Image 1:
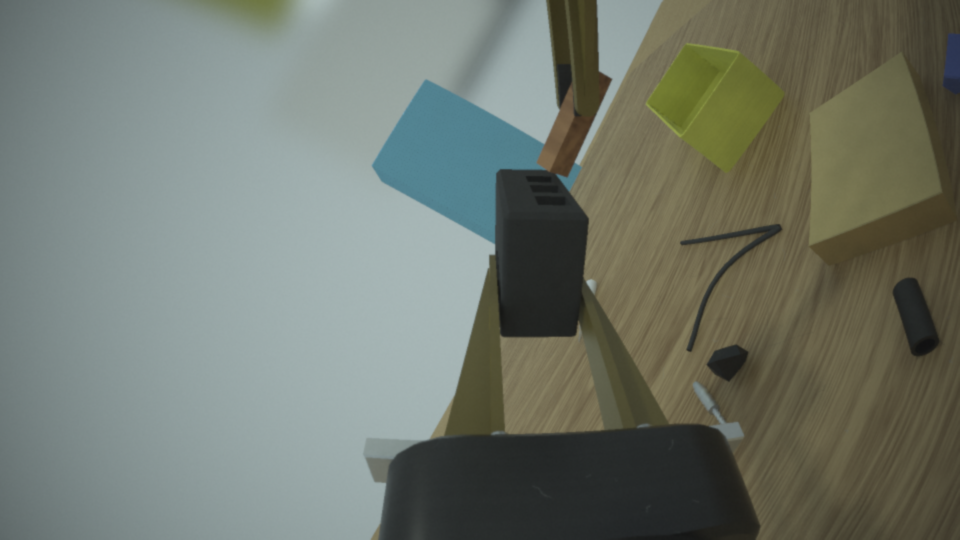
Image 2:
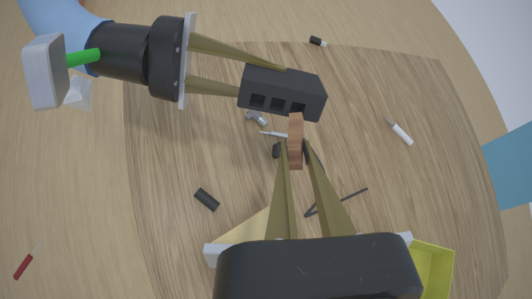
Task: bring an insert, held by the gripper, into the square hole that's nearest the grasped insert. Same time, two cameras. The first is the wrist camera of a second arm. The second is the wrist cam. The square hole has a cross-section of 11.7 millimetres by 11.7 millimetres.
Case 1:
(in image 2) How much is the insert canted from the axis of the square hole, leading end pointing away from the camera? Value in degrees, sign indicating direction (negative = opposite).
-19
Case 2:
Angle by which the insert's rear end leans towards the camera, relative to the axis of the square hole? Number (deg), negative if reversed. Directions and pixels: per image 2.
-19
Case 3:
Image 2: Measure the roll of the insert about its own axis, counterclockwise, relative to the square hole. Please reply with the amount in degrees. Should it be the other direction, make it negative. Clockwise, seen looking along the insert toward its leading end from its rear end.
27
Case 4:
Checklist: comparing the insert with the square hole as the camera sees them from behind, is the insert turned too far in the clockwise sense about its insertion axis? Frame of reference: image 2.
No
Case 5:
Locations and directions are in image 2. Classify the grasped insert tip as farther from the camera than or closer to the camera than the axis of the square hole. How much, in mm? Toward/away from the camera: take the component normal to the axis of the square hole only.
4.6 mm farther
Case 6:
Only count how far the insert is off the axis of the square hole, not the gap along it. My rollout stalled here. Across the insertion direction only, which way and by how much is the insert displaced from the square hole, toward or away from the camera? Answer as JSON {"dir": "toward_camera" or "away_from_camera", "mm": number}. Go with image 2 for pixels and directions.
{"dir": "away_from_camera", "mm": 4.6}
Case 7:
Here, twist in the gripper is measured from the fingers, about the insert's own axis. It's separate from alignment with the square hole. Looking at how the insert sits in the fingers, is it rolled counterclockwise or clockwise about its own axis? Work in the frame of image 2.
Counterclockwise
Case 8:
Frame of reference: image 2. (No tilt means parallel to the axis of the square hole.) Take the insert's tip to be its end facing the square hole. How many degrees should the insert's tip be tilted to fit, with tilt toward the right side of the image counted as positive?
-10°
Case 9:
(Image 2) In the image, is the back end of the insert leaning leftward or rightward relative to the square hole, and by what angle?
Leftward, 10°
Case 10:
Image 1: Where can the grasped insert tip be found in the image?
(551, 170)
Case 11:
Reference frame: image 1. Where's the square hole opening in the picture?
(540, 179)
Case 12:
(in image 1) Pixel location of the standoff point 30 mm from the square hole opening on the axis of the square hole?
(542, 108)
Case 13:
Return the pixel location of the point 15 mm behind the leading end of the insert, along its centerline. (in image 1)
(566, 138)
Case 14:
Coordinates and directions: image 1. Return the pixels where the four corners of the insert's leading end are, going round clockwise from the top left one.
(536, 162), (554, 168), (567, 177), (549, 171)
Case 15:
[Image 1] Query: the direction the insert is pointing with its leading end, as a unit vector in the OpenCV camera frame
[-0.37, 0.84, 0.40]
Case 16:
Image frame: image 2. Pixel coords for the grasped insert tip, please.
(296, 116)
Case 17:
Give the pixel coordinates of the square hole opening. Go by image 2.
(297, 109)
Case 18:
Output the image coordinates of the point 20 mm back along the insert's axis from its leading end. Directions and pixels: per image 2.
(295, 136)
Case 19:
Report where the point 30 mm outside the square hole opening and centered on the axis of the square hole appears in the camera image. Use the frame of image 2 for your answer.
(301, 129)
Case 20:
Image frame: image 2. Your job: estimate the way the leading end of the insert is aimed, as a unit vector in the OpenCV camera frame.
[0.10, -0.86, 0.50]
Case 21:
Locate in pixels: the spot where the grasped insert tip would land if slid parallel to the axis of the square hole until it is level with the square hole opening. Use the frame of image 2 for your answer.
(296, 114)
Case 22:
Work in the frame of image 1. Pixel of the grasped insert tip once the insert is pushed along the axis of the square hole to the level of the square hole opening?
(551, 179)
